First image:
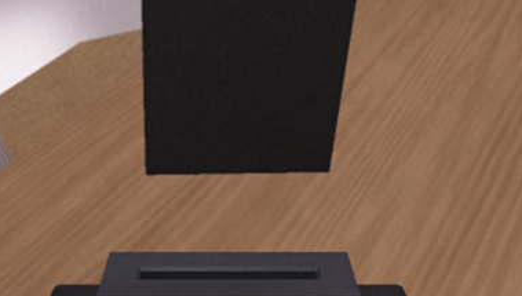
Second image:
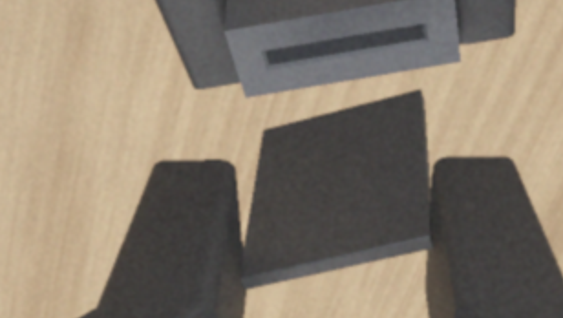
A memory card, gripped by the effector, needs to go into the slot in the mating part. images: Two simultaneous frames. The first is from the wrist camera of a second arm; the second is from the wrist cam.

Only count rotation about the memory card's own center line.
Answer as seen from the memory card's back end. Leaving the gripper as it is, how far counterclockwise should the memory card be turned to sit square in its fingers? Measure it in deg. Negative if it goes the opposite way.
-18
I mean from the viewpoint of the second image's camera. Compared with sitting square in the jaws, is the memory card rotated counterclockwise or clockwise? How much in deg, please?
counterclockwise, 18 degrees
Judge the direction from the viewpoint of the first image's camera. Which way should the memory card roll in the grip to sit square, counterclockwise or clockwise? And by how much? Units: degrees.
clockwise, 18 degrees
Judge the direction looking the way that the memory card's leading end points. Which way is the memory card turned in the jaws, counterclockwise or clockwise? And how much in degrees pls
counterclockwise, 18 degrees
